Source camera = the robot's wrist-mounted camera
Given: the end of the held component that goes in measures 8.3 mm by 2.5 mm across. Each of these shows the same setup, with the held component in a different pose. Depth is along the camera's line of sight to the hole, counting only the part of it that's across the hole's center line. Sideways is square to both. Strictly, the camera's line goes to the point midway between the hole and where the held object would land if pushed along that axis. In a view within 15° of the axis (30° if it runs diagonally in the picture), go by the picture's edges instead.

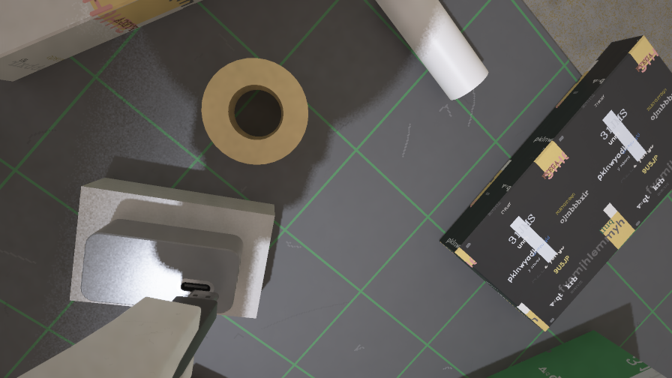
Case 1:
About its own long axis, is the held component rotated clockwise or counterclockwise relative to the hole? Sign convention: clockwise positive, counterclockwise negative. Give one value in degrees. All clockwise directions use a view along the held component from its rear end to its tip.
-5
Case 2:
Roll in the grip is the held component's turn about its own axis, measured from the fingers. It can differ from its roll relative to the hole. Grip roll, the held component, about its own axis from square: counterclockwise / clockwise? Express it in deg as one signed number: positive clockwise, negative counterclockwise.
-5
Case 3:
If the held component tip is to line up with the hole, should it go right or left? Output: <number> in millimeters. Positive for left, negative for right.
3
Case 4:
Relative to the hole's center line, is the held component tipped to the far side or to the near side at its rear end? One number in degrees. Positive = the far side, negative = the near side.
5
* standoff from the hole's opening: 2 mm

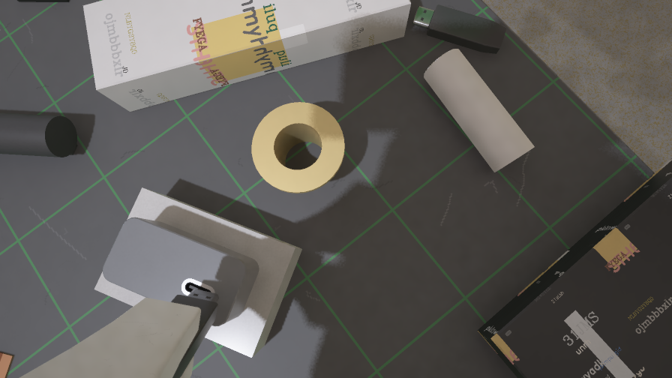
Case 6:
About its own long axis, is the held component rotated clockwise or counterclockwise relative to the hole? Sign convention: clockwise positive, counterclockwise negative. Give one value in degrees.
-8
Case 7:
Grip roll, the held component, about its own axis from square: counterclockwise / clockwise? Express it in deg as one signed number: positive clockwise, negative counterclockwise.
1
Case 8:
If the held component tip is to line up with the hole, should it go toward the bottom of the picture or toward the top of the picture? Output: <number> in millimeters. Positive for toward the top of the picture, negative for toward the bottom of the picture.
2
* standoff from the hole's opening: 1 mm

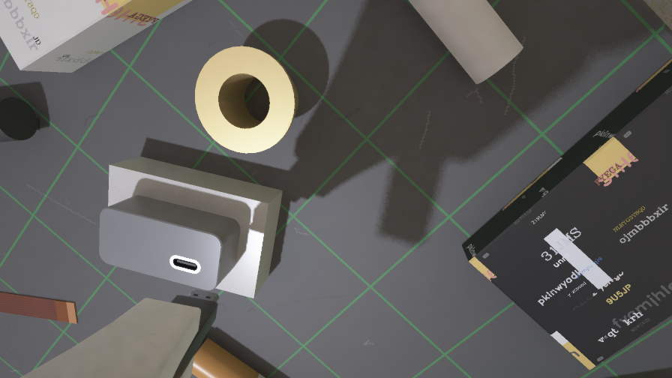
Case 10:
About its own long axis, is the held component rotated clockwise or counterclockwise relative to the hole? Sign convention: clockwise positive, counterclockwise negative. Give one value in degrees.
0
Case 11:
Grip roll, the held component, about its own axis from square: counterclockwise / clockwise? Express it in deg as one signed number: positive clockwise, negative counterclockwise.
0
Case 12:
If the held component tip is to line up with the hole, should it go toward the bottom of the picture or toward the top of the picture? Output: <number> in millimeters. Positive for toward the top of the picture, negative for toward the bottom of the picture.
11
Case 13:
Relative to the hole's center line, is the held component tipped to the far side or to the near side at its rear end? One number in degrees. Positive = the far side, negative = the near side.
-8
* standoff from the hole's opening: 11 mm

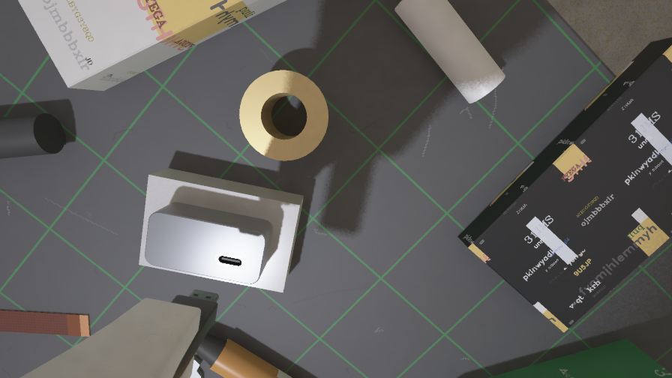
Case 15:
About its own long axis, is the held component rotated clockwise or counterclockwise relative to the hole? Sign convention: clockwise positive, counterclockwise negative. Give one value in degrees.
0
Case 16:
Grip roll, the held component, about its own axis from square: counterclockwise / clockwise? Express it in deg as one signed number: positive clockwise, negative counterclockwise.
0
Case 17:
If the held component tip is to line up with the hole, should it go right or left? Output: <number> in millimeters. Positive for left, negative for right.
0
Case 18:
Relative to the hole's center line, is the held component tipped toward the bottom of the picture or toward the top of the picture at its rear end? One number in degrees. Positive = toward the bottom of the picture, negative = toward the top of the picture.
0
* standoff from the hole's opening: 26 mm

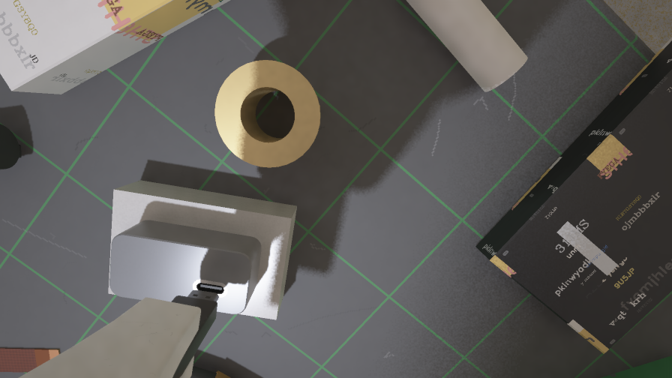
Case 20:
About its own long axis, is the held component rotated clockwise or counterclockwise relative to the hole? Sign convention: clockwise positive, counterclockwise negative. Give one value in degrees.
0
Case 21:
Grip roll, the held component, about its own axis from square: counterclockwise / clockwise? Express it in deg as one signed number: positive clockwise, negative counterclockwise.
-2
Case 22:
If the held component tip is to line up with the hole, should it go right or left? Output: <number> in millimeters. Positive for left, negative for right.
0
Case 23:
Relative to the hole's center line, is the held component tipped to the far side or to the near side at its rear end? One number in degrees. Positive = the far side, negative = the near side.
0
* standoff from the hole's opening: 4 mm
